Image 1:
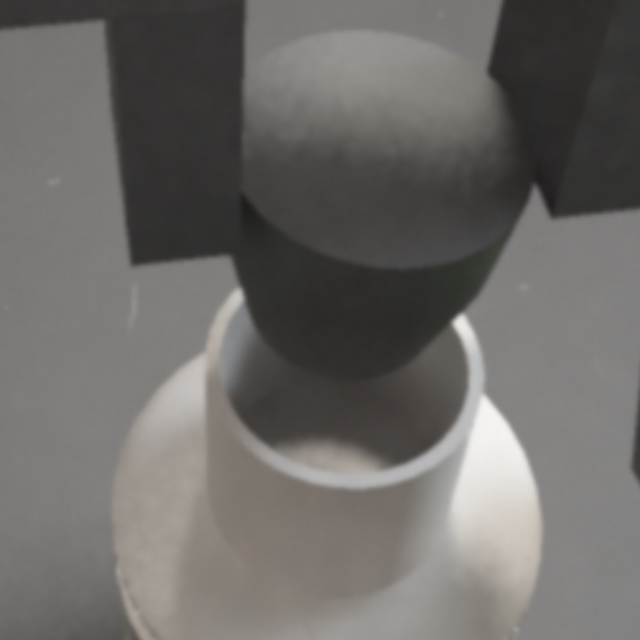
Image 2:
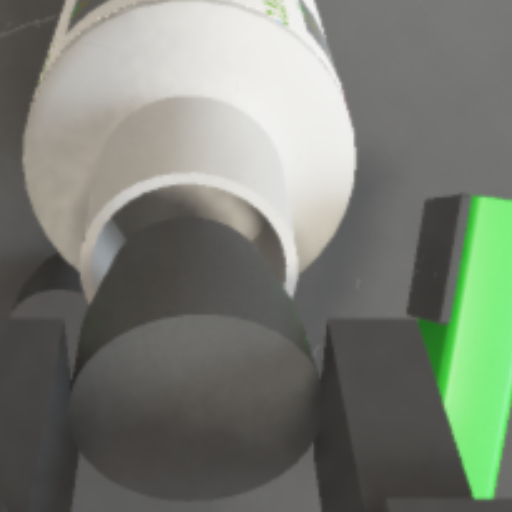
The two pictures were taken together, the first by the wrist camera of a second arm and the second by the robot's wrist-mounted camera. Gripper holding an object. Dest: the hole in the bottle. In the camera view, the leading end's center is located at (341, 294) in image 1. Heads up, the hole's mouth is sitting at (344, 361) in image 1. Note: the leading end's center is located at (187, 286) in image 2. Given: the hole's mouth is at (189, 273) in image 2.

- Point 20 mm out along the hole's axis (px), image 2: (188, 358)
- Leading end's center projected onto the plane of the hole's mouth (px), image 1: (336, 338)
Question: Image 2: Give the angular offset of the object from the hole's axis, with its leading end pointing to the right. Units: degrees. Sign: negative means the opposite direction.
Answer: -3
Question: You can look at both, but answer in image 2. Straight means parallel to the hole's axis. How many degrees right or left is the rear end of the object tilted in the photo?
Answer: 3° right.
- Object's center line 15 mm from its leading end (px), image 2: (192, 358)
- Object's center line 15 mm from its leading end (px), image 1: (362, 208)
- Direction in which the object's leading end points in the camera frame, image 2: [-0.07, -0.69, 0.72]
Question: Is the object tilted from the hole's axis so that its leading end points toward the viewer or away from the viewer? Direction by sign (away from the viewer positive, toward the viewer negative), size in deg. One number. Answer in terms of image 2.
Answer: -3
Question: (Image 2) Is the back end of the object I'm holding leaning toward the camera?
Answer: No.
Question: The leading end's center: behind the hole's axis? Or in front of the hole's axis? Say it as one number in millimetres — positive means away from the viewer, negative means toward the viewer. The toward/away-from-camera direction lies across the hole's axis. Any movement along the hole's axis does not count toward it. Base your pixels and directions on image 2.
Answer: -3.1
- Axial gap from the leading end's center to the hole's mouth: 8.1 mm
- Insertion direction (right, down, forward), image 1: [0.00, 0.69, 0.72]
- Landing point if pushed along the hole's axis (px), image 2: (187, 254)
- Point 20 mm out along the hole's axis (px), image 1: (359, 246)
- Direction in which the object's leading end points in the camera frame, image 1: [-0.06, 0.66, 0.75]
